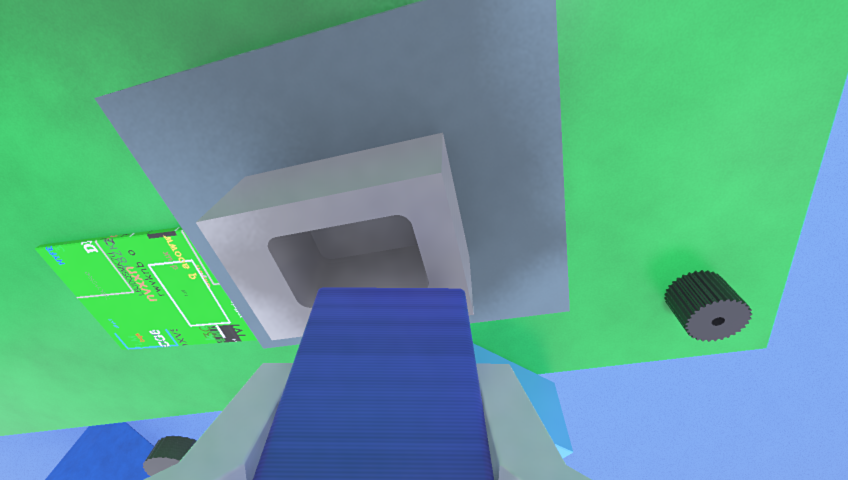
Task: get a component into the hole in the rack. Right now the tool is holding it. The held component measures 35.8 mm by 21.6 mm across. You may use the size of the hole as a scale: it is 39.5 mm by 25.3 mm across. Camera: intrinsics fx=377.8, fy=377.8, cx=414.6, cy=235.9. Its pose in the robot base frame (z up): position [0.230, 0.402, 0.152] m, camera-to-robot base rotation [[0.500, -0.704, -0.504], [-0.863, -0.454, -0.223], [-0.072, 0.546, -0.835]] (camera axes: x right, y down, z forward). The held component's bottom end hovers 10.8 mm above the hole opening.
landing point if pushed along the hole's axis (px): (397, 292)
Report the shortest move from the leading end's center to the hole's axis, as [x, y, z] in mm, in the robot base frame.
[1.0, 15.3, 0.0]
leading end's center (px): (392, 320)
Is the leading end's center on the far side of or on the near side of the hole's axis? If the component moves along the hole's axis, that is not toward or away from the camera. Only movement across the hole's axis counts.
far side
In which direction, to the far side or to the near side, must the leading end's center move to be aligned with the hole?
near side
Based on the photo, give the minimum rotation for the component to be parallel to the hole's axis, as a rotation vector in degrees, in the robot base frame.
[-3, -3, 0]
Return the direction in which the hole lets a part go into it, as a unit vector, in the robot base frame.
[0.00, 0.00, -1.00]
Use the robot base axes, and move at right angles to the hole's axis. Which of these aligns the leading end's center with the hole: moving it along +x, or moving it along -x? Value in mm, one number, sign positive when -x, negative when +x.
-1
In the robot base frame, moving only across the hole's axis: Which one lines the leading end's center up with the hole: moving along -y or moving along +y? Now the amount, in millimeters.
15 mm +y
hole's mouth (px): (349, 265)
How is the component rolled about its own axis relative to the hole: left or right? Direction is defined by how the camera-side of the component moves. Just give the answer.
right
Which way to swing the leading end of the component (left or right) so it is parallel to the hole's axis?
right
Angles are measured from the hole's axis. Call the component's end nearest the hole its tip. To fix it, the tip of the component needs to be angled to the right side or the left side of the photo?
It needs to be angled to the right side.
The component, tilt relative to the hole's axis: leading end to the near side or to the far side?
far side
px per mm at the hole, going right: 3.8
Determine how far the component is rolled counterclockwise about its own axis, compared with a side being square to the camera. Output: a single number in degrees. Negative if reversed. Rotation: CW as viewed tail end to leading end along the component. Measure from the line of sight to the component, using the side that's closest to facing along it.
5
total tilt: 4°
